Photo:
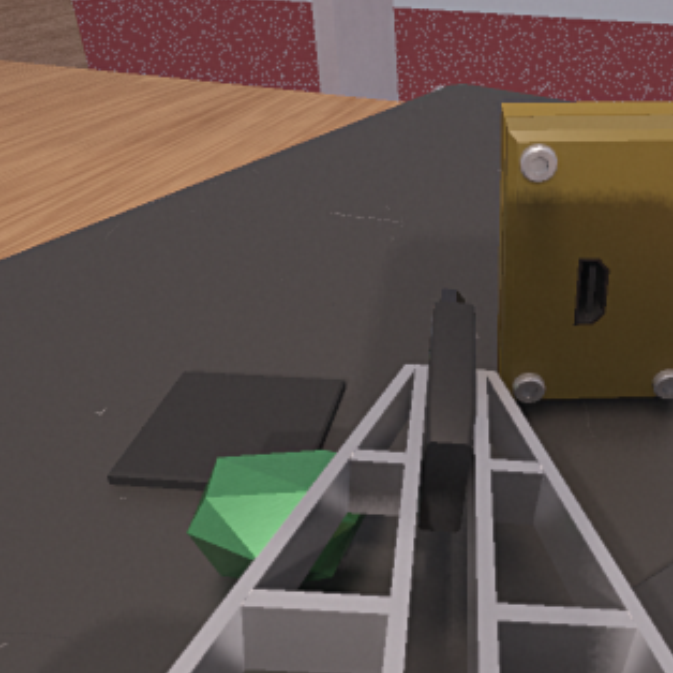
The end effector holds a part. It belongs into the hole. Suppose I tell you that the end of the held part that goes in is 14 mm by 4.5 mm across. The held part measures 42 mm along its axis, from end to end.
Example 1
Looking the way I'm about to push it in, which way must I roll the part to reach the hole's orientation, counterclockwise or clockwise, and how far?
Counterclockwise, 6.4°.

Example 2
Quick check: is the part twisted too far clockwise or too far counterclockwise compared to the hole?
clockwise

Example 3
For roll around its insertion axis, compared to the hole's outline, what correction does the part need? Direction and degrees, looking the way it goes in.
Counterclockwise 6.4°

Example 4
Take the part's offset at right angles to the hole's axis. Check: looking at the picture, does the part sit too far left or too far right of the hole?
Too far left

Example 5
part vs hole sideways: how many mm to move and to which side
28.4 mm, right

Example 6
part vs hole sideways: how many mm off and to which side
28.4 mm, left

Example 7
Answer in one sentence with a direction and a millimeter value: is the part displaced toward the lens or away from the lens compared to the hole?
It is displaced 5.5 mm toward the lens.

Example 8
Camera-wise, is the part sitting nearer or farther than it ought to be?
nearer

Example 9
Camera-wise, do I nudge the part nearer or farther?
farther
